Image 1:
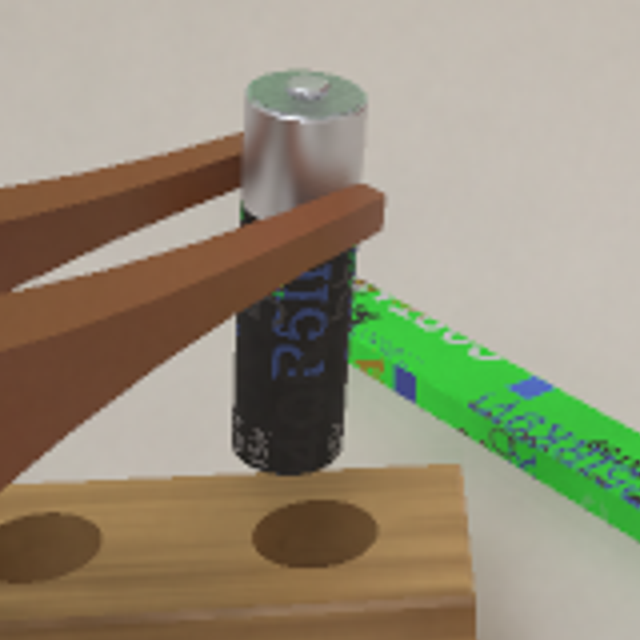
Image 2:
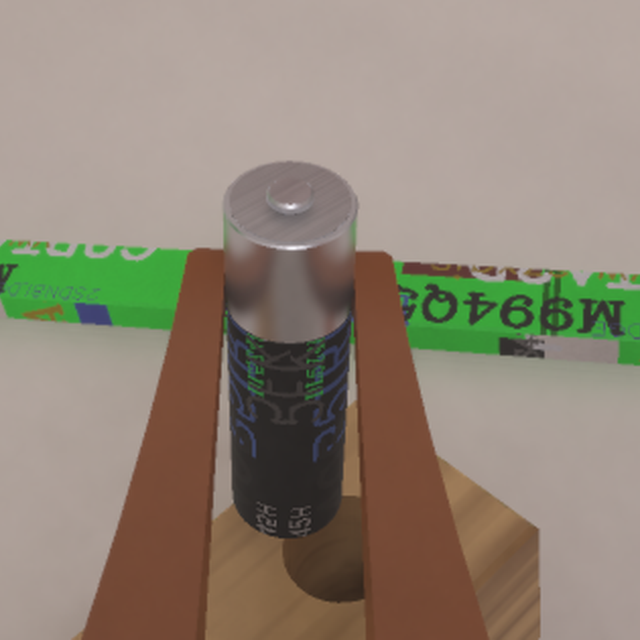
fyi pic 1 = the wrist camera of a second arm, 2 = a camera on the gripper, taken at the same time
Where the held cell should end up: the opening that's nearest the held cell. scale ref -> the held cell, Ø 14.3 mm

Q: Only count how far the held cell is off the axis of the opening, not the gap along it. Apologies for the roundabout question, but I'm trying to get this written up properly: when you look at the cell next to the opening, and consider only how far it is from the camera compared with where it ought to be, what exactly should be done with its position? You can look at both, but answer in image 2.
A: Move it closer to the camera
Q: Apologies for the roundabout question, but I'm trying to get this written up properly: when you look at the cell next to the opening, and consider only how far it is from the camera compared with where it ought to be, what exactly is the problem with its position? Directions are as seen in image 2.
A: It's too far from the camera
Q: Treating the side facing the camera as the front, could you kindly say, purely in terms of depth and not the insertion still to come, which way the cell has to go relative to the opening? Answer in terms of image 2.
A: Toward the front
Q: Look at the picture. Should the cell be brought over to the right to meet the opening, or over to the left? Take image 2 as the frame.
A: right
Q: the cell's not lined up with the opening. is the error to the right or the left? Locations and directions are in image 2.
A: to the left
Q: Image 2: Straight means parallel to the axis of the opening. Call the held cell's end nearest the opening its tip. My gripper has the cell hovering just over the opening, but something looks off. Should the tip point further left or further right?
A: Further right.
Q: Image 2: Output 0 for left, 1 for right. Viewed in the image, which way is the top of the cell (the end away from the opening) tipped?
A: 1
